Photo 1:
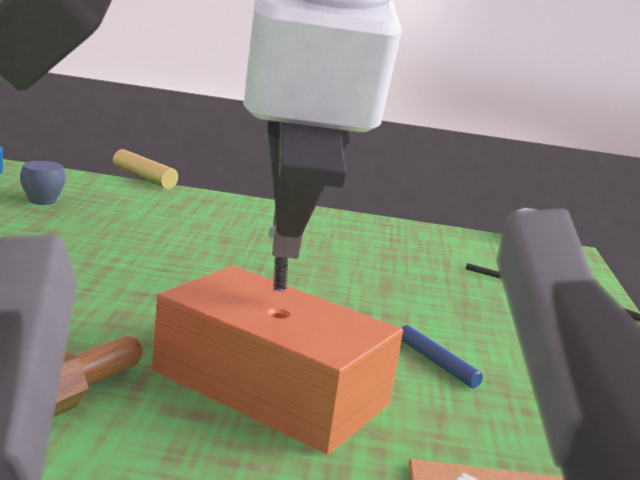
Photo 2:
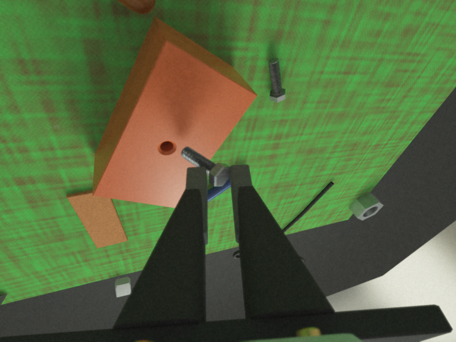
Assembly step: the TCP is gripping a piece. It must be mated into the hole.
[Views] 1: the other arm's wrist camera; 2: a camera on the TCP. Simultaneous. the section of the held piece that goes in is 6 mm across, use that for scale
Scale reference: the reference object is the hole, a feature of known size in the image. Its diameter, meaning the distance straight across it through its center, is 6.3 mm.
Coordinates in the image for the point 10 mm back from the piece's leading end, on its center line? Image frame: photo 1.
(281, 265)
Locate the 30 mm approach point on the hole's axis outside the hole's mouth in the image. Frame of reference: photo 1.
(287, 238)
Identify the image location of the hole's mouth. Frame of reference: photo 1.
(278, 313)
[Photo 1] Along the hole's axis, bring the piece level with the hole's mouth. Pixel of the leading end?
(278, 305)
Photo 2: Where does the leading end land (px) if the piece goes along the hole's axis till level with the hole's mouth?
(183, 144)
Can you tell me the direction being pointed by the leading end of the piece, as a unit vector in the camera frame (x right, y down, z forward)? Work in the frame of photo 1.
[-0.04, 0.99, -0.14]
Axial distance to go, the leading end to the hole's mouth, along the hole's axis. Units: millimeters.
5.8 mm
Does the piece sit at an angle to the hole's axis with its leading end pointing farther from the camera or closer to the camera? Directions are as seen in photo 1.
closer
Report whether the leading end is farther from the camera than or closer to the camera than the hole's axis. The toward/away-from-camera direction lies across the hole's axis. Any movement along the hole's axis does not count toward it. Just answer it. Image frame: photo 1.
farther
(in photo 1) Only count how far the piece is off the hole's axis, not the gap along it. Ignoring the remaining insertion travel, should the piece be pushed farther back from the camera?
No.
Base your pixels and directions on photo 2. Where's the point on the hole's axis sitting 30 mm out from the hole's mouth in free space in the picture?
(179, 194)
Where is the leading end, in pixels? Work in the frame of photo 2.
(185, 151)
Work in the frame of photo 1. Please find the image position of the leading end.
(279, 291)
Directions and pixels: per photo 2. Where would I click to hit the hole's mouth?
(167, 148)
